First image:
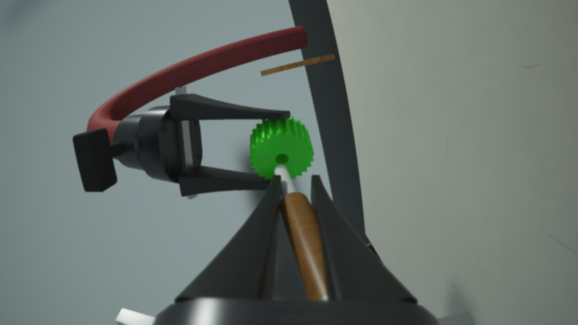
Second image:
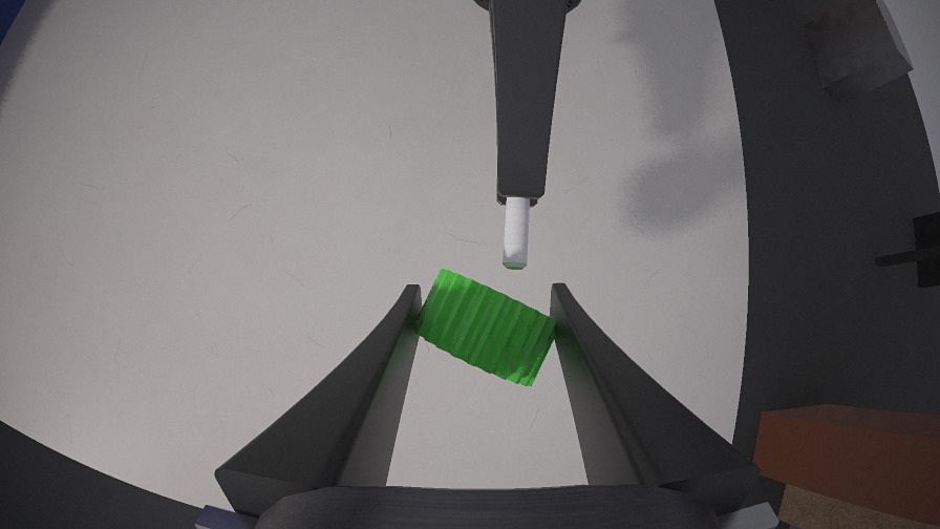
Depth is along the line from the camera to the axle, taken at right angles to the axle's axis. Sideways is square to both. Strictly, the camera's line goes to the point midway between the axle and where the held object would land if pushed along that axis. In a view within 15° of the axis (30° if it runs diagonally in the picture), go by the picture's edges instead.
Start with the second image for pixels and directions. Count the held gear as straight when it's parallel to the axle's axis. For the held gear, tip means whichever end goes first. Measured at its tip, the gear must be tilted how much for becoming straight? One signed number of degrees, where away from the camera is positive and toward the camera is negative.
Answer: +3°
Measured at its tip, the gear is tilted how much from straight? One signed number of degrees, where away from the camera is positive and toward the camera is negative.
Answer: -3°
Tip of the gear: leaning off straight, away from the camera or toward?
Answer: Toward
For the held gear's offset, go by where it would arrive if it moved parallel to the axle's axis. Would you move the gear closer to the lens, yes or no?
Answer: Yes
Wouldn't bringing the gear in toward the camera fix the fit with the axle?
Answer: Yes
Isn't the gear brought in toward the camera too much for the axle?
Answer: No
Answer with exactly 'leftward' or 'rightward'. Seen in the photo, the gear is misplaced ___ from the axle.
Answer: leftward
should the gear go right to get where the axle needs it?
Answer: yes
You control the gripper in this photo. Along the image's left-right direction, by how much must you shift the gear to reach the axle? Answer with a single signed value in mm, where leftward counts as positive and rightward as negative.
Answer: -4.2 mm
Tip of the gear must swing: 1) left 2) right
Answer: 1
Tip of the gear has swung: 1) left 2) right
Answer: 2
